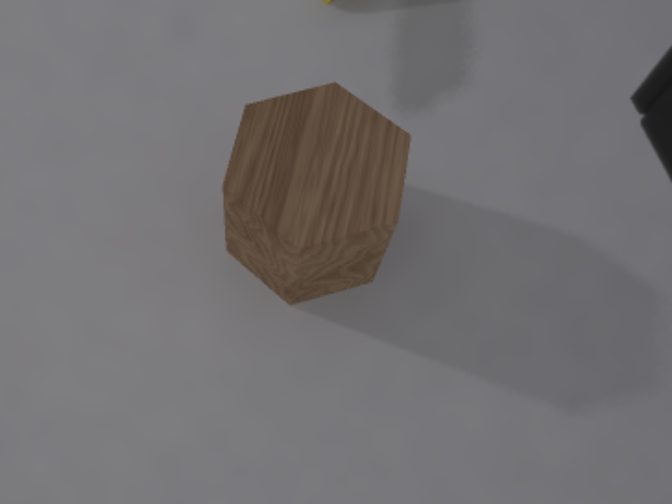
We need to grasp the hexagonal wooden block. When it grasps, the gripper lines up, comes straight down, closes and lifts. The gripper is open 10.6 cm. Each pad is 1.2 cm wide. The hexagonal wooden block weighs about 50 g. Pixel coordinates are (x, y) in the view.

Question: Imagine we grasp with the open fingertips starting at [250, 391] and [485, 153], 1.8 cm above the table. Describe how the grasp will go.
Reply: It slips out as the fingers close.
